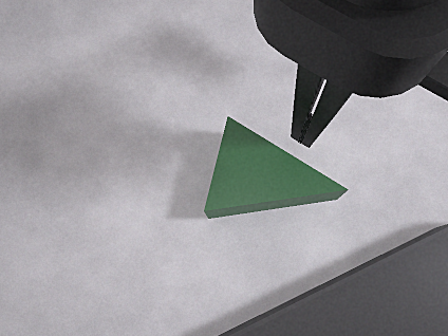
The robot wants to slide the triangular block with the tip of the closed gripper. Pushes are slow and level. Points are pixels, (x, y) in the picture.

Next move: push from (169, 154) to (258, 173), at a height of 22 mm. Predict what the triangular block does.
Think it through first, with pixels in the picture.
In the picture, it goes mostly right.
The center of mass is at (258, 177).
The push's line passes through the center of mass.
Pushing right, through the center of mass, slides it with almost no turn.
Answer: It slides along with almost no turn.
